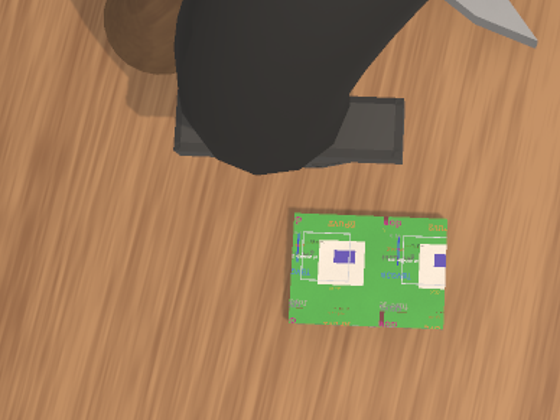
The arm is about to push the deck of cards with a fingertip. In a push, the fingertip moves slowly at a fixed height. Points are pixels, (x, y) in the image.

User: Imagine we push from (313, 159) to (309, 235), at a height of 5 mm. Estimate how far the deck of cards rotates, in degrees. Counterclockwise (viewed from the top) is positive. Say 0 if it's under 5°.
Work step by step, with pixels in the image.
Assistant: In the image, it goes mostly down.
The center of mass is at (369, 271).
The push's line passes left of the center of mass.
Pushing down, left of the center of mass, turns it counterclockwise.
Answer: 14
